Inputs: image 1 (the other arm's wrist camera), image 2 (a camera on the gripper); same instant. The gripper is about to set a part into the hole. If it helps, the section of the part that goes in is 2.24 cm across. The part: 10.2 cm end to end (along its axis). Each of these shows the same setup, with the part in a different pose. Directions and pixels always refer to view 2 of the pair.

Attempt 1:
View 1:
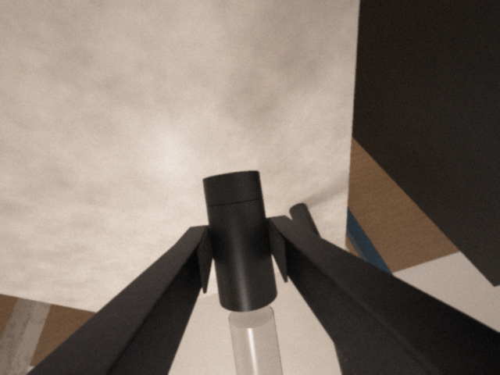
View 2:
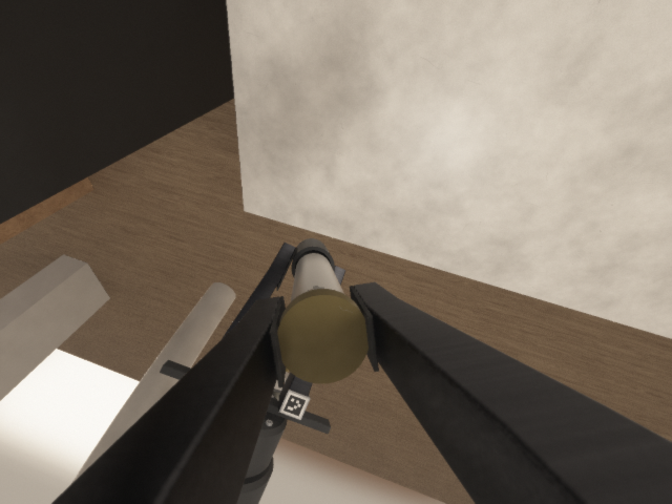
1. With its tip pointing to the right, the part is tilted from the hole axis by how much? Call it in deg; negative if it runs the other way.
0

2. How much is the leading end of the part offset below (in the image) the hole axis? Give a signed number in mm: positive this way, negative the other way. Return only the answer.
0.0

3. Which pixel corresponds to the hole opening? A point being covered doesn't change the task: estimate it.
(313, 268)

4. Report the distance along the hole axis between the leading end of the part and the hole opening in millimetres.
8.1 mm

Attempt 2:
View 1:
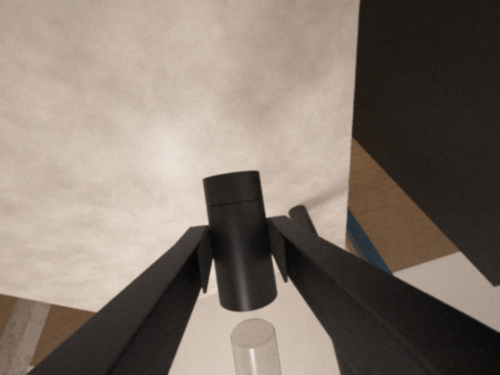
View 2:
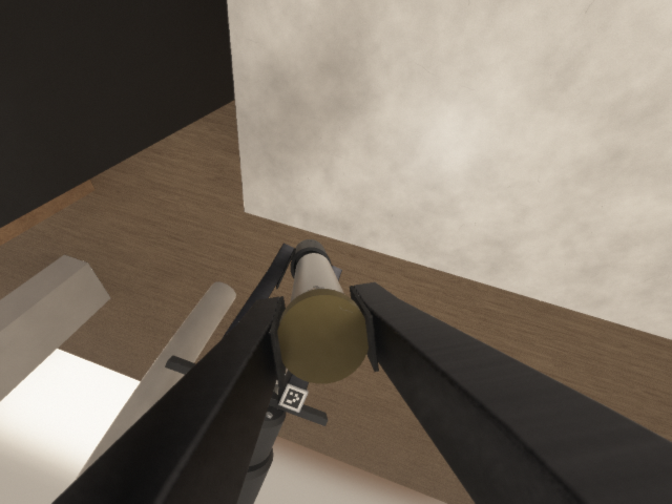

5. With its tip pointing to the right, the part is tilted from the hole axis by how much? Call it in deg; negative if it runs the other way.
0

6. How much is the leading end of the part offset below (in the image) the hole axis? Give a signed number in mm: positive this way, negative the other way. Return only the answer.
-1.6

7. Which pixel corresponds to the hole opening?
(310, 267)

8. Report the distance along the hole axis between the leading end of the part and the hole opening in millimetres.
18.1 mm

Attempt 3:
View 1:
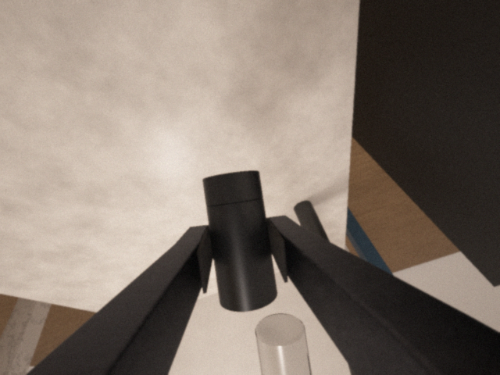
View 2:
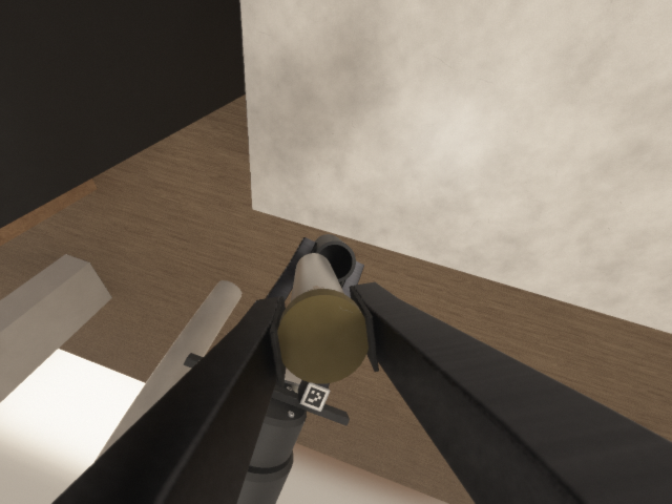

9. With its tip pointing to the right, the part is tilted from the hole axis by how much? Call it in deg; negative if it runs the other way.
0

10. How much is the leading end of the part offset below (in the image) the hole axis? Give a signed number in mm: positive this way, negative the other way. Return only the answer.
+3.2

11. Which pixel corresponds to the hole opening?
(334, 262)

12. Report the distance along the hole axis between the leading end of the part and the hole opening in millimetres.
11.3 mm

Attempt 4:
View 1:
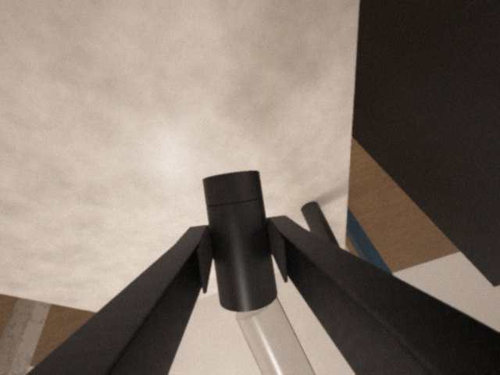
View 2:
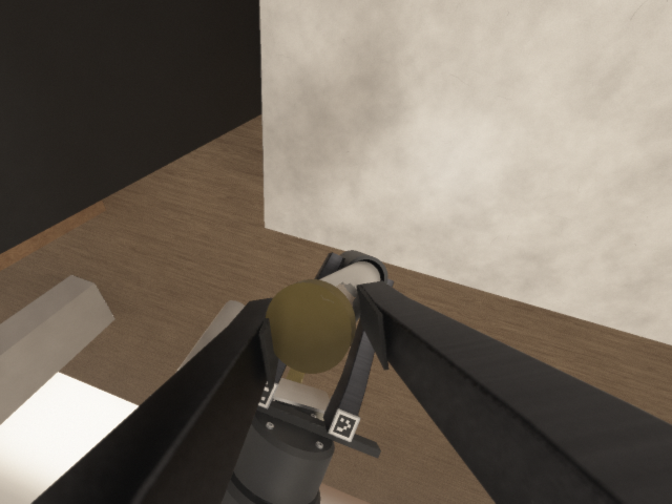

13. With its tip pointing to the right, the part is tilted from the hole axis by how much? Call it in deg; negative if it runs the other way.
+20

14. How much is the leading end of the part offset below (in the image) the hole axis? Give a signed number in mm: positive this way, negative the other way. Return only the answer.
+0.1

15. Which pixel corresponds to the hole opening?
(366, 277)

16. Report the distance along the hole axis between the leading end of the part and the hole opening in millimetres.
3.6 mm
